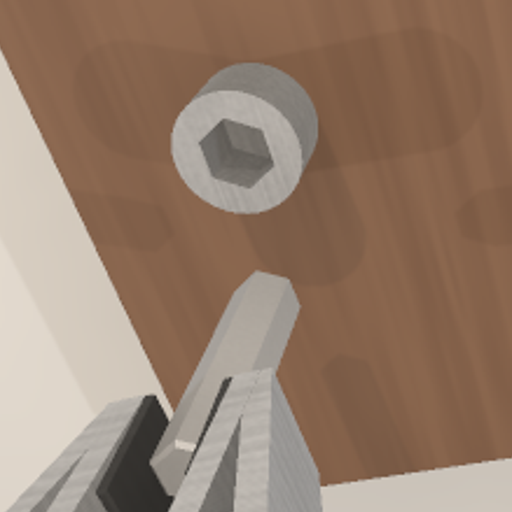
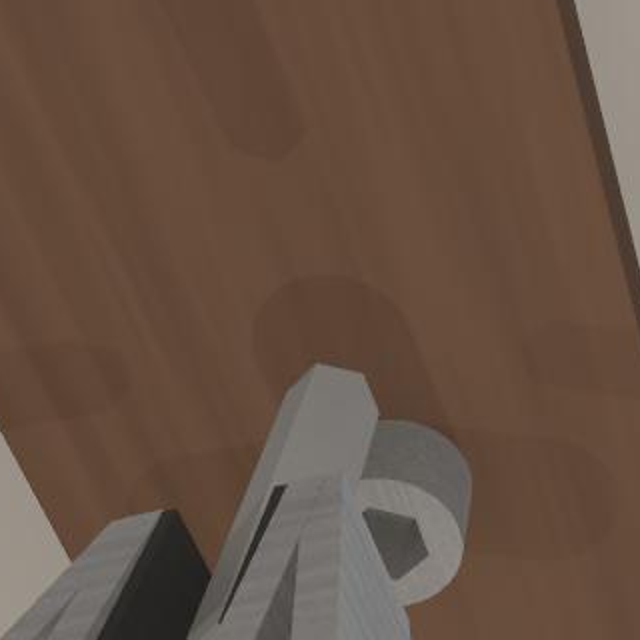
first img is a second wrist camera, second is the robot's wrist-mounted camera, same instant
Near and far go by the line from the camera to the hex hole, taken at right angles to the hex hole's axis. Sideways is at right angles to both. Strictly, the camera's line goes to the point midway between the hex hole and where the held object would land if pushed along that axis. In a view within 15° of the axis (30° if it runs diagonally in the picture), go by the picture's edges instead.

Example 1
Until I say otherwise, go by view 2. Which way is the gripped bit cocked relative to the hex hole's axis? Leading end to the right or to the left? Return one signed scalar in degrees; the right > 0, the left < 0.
0

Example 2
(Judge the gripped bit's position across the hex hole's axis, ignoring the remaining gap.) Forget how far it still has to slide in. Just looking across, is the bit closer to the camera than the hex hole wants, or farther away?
closer

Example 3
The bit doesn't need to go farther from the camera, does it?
Yes, it does.

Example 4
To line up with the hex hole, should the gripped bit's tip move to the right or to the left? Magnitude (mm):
8.5 mm right
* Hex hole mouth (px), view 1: (236, 154)
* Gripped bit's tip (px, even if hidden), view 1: (268, 296)
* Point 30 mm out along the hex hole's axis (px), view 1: (163, 264)
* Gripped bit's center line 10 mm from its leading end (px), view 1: (251, 336)
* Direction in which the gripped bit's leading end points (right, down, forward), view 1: [0.03, -0.52, 0.85]
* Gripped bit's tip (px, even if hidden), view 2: (334, 399)
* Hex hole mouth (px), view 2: (383, 544)
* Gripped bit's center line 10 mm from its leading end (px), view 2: (315, 455)
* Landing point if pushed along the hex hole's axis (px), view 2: (339, 384)
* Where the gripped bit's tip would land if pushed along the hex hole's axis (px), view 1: (273, 286)

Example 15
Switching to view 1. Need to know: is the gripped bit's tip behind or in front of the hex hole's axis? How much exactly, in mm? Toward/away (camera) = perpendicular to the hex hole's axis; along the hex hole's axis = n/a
15.3 mm behind

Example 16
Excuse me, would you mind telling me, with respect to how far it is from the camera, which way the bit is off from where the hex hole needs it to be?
Too far from the camera
